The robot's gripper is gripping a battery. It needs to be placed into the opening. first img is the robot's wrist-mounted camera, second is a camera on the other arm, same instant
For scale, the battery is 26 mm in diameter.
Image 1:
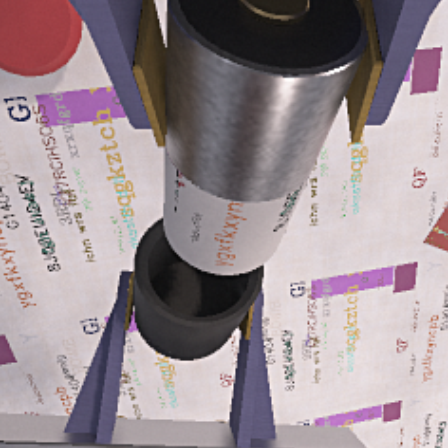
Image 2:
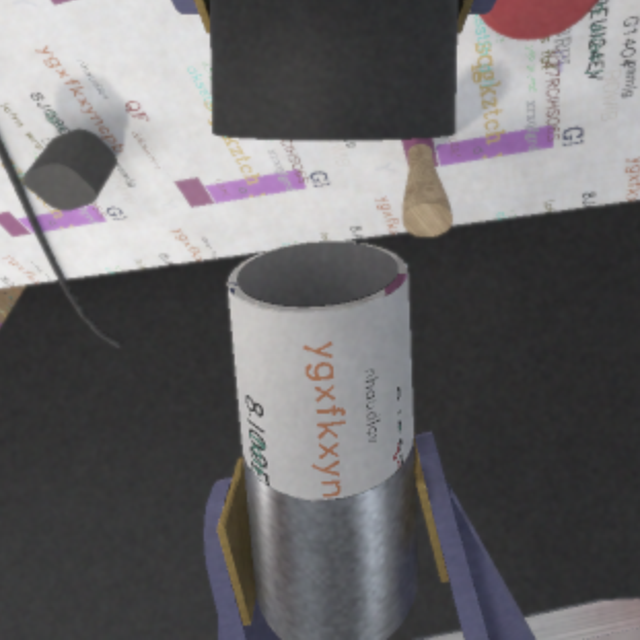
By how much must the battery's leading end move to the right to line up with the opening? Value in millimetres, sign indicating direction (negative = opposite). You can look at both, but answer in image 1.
-2.0
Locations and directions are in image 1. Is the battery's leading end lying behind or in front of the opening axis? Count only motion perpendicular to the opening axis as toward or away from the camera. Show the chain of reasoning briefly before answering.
Image 1: tip at (223, 222), opening at (200, 264)
Image 2: tip at (317, 268), opening at (333, 132)
Let g be the gap along the axis, d the offset away from image 1's camera, and s the offset to the right in image 1
s ≈ 2.0 mm
In image 1 it looks 10.2 mm out along the axis: 0.43 g + 0.9 d - 0.02 s = 10.2
In image 2 it looks 19.9 mm out along the axis: 1.0 g - 0.06 d + 0.01 s = 19.9
Solving: g = 20.0 mm, d = 1.8 mm
Final answer: Behind
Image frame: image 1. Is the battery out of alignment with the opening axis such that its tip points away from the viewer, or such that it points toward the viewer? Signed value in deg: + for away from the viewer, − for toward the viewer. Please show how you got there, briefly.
Tip at (223, 222)
30 mm back along its center line: (246, 121)
If it were straight, that would be at (256, 130)
The difference has a component of 5.5 px away from the viewer
At about 4.6 px/mm, that's 5.5 / 4.6 = 1.2 mm
Its back end leans asin(1.2 / 30) = 2° that way, so its tip points toward the viewer
Final answer: -2
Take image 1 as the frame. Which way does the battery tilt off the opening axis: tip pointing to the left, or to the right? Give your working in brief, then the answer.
Tip at (223, 222)
30 mm back along its center line: (246, 121)
If it were straight, that would be at (256, 130)
The difference has a component of 12.3 px to the left
At about 6.2 px/mm, that's 12.3 / 6.2 = 2.0 mm
Its back end leans asin(2.0 / 30) = 4° that way, so its tip points to the right
Final answer: Right
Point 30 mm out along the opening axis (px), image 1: (220, 201)
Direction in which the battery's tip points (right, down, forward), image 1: [-0.17, 0.50, 0.85]
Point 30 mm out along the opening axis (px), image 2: (333, 338)
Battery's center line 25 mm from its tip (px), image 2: (327, 424)
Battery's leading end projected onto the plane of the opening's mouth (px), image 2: (317, 131)
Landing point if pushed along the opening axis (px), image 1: (210, 261)
